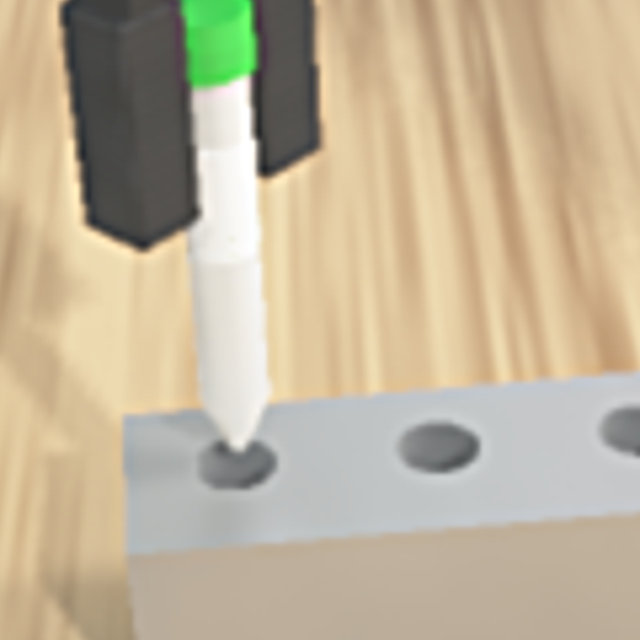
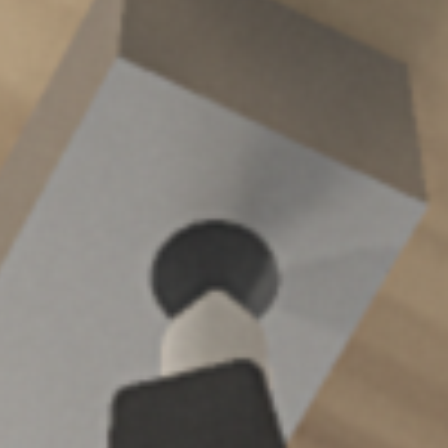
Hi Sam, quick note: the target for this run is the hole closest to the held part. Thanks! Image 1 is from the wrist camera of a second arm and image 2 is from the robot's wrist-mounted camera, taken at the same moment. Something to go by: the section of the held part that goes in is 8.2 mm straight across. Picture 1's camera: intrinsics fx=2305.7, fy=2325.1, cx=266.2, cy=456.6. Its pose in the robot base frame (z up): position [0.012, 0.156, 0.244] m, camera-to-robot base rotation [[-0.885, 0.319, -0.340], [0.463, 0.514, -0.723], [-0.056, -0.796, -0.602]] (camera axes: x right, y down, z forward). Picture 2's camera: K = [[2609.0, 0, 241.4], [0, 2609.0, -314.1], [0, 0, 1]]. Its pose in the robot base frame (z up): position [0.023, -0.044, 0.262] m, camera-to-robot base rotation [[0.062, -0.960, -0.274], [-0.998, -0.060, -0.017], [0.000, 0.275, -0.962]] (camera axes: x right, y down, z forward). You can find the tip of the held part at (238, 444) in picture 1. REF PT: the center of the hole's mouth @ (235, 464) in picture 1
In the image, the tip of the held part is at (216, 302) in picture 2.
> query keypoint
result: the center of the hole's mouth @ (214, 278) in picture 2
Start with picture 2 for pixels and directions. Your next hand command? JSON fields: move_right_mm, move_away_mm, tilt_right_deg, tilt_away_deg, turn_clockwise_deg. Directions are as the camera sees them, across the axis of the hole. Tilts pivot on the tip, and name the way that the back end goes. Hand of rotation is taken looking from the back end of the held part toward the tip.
{"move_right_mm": -0.2, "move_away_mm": -0.7, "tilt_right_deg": 0, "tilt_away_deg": 0, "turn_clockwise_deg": 0}
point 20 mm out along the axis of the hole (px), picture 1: (224, 326)
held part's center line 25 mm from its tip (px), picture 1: (224, 267)
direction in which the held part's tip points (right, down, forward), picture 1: [0.06, 0.80, 0.60]
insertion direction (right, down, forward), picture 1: [0.06, 0.80, 0.60]
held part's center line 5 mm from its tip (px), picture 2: (215, 335)
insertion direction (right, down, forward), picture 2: [0.00, -0.27, 0.96]
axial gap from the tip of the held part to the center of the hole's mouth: 2.5 mm
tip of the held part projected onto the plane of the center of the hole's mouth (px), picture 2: (216, 286)
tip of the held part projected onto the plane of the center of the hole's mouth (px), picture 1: (239, 461)
